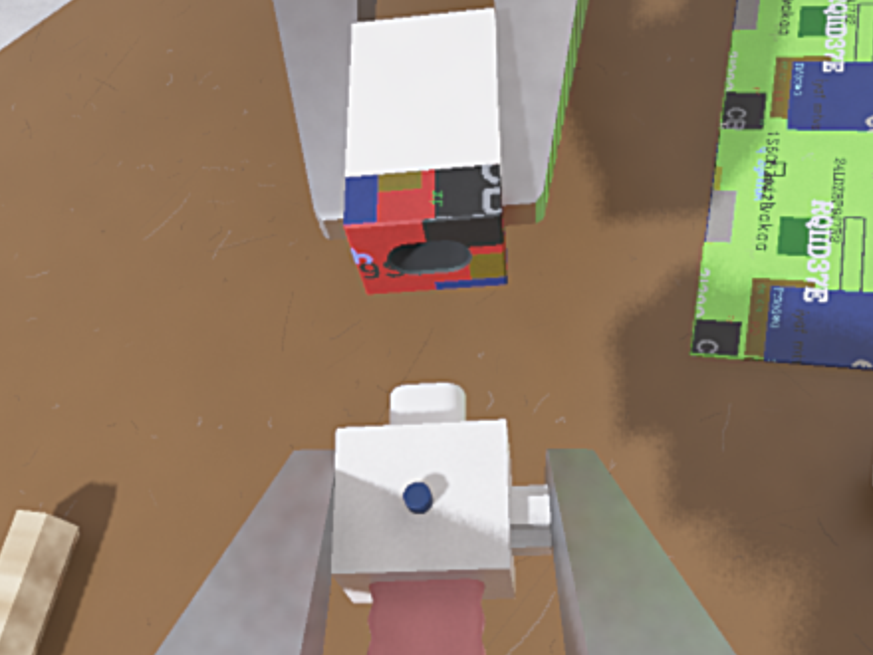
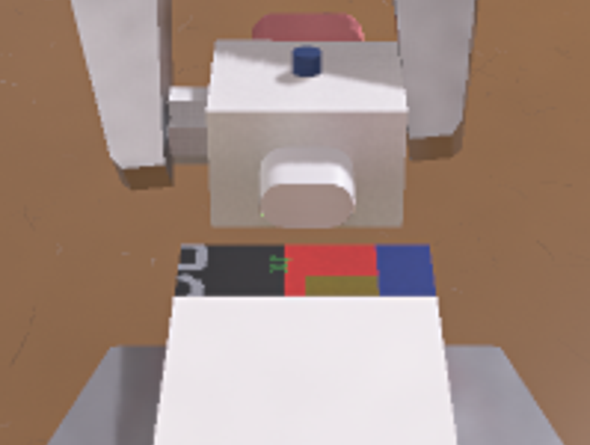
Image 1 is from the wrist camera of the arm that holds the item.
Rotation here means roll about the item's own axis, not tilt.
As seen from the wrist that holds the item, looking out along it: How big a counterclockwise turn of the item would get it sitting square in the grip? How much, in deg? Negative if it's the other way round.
-7
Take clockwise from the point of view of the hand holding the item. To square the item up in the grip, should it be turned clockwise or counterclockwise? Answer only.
clockwise
